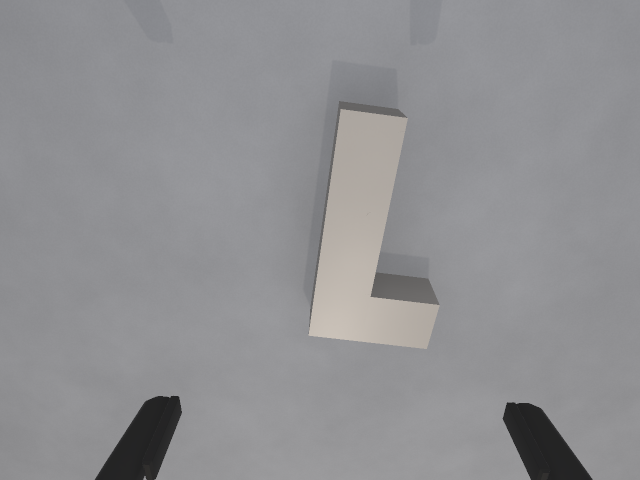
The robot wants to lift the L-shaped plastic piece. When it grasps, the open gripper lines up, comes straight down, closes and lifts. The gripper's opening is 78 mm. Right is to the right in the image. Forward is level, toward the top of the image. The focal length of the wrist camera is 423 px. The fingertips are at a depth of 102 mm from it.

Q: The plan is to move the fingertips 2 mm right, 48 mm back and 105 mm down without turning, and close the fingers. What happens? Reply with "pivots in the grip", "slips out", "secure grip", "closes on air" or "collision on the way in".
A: collision on the way in

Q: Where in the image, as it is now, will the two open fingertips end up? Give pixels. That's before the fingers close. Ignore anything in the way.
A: (261, 315) and (412, 318)

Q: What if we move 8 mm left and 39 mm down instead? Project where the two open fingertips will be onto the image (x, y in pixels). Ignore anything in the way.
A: (193, 310) and (432, 314)

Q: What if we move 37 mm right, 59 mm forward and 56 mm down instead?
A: (335, 116) and (594, 118)
